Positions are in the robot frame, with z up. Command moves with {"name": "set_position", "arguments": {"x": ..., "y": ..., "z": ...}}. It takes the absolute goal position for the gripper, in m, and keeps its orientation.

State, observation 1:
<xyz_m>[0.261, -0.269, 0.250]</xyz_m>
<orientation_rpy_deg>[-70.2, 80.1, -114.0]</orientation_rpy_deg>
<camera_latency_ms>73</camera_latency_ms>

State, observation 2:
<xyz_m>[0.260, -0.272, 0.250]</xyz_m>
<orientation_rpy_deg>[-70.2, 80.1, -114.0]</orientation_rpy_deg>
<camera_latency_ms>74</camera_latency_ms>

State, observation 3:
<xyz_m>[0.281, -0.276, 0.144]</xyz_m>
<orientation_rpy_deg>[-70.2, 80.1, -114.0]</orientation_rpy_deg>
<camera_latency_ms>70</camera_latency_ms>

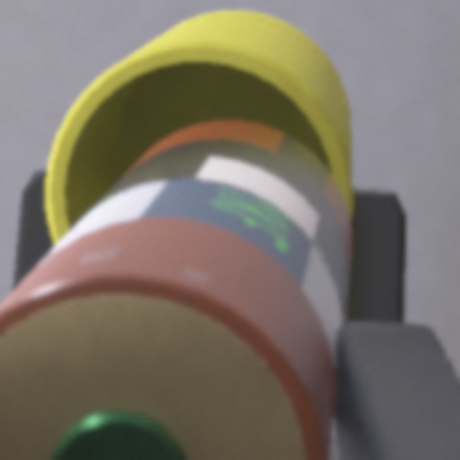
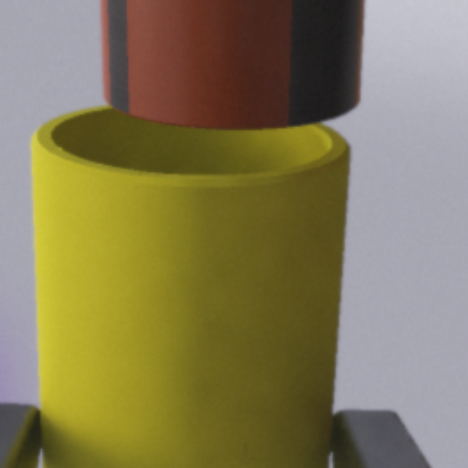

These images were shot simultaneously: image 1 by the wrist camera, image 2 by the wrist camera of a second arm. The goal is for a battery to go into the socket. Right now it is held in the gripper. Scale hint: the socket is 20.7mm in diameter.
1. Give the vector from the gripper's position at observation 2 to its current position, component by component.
[0.021, -0.004, -0.106]
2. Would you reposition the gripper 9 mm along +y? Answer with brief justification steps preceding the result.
Now at [0.281, -0.276, 0.144]
Move by [0.000, 0.009, 0.000]
x: 0.281 + 0.000 = 0.281
y: -0.276 + 0.009 = -0.267
z: 0.144 + 0.000 = 0.144
So: {"name": "set_position", "arguments": {"x": 0.281, "y": -0.267, "z": 0.144}}
